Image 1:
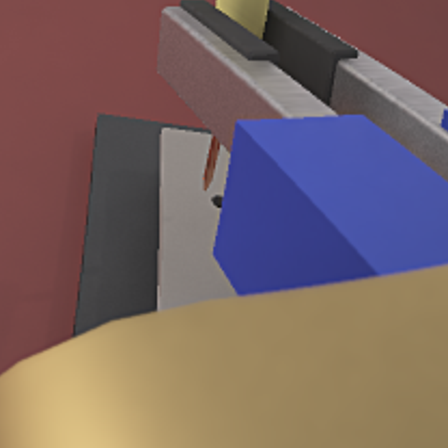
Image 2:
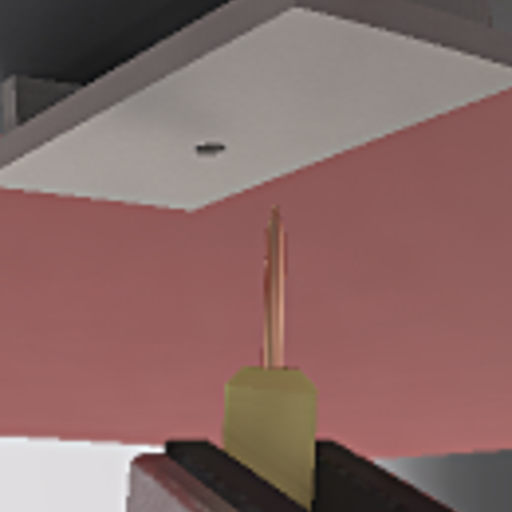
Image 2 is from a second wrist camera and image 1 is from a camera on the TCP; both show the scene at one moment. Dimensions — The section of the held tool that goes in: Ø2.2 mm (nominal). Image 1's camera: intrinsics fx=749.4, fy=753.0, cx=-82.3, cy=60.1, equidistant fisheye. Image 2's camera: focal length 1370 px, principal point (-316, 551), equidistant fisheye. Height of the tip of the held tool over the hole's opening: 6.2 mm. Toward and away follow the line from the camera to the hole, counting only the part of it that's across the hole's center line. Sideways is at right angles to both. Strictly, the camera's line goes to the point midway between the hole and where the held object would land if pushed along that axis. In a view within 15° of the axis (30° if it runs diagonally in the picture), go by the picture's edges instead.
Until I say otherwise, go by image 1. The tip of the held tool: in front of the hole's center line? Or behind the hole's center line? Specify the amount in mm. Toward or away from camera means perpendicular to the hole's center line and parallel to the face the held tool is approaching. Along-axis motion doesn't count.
in front, 5 mm
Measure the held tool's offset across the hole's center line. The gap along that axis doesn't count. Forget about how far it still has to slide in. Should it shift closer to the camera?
No
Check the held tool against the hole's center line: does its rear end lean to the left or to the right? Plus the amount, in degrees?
left, 7°
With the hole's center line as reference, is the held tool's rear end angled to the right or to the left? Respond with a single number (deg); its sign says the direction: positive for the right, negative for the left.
-7
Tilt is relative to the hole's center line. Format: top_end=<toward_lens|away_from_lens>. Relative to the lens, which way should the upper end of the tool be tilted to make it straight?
top_end=toward_lens
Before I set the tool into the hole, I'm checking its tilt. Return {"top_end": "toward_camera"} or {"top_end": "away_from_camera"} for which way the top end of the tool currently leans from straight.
{"top_end": "away_from_camera"}
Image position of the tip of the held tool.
(204, 191)
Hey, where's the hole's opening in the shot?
(220, 201)
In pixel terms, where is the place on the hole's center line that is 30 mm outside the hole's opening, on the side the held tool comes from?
(258, 102)
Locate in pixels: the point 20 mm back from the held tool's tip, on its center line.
(222, 111)
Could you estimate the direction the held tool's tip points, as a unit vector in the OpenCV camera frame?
[0.01, 0.90, 0.44]
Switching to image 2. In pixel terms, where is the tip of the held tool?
(275, 203)
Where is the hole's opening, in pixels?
(210, 149)
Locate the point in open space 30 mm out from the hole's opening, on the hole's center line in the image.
(230, 430)
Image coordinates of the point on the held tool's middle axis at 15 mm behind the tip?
(272, 345)
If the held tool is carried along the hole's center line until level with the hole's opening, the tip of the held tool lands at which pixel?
(269, 148)
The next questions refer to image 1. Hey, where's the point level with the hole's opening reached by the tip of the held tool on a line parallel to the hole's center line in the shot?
(197, 209)
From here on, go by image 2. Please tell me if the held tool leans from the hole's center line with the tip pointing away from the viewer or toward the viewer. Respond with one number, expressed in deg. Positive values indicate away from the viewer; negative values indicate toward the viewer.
-11
